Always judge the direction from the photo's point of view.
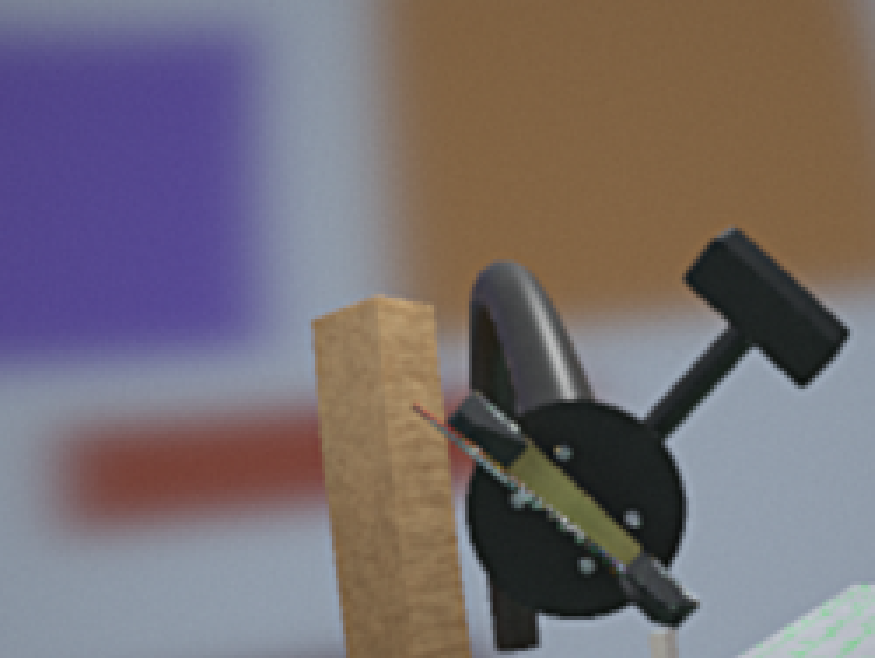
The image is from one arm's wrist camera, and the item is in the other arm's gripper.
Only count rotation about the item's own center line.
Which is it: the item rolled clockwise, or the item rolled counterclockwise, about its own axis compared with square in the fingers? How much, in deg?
Counterclockwise, 5 degrees
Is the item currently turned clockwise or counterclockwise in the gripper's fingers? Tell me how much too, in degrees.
Counterclockwise, 5 degrees
